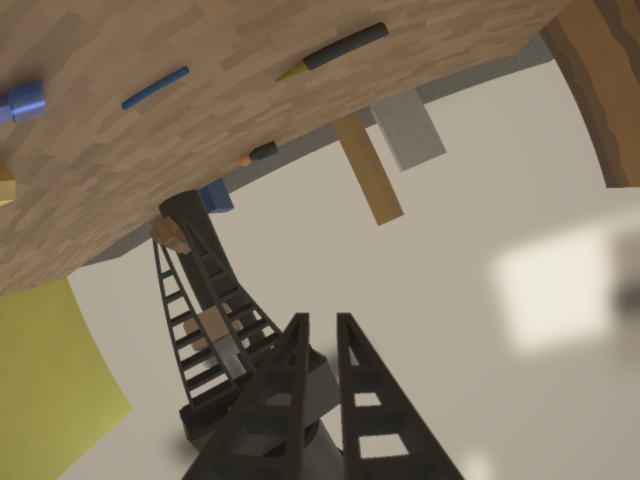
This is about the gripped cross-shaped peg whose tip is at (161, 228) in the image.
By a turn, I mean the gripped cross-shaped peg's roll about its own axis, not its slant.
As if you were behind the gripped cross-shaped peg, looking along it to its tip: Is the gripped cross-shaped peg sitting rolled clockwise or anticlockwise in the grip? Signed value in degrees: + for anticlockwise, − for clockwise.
-13
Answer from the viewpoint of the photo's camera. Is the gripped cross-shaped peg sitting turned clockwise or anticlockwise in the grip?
Anticlockwise
